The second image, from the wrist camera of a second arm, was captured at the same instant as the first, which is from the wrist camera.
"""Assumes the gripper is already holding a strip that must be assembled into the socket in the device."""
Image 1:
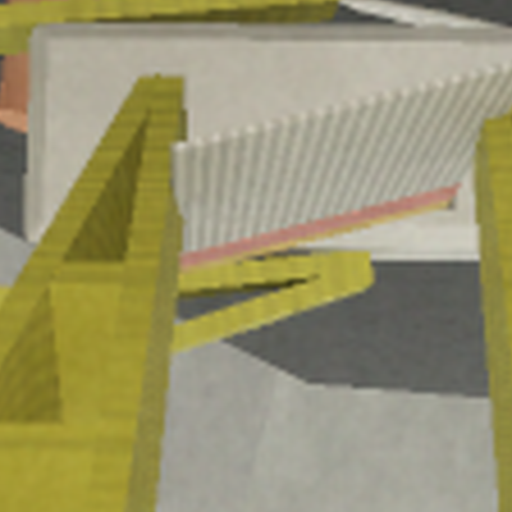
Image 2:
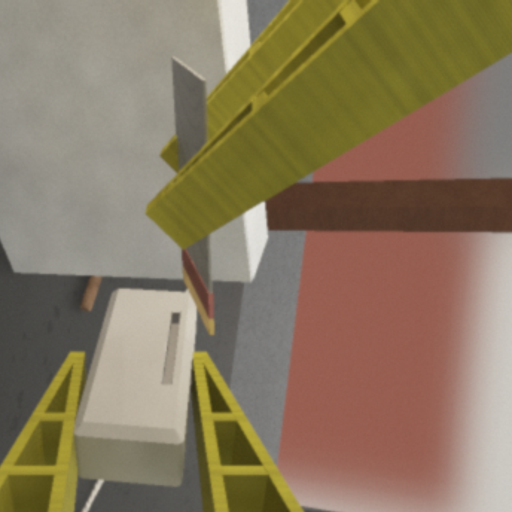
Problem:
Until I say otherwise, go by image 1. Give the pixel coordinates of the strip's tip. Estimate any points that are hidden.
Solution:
(310, 237)
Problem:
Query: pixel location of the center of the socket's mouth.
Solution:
(315, 195)
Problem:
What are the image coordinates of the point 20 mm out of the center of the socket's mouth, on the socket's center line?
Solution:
(314, 169)
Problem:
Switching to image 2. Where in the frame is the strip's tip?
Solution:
(197, 304)
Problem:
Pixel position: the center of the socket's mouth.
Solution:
(171, 344)
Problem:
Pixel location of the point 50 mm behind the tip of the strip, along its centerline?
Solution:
(187, 72)
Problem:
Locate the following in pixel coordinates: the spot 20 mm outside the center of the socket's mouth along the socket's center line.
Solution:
(173, 275)
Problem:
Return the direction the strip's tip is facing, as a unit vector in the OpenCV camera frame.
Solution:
[0.09, 0.83, 0.55]
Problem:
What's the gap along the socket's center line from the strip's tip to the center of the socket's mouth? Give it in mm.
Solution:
13 mm
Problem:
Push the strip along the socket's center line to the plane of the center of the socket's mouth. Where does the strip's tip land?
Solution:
(194, 347)
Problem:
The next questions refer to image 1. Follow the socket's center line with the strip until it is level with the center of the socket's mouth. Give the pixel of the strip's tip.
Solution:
(311, 250)
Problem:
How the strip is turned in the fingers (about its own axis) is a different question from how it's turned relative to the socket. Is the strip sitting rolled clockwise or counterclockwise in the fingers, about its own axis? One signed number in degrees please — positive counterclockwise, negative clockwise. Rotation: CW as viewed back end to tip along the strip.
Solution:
16
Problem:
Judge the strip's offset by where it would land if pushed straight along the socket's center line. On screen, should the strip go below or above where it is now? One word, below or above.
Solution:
above
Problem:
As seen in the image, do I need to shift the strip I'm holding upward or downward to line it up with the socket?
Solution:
upward
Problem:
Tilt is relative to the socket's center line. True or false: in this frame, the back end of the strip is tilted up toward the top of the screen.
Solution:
True
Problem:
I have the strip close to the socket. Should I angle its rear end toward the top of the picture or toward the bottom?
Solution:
Bottom
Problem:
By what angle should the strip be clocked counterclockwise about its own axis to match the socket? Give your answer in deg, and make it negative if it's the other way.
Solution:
-16
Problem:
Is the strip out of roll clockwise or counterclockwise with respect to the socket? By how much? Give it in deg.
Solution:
Counterclockwise, 16°
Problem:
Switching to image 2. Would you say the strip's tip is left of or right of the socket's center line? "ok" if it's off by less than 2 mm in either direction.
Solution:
Right
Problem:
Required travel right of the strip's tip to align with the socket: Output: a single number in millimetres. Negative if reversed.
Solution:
-6
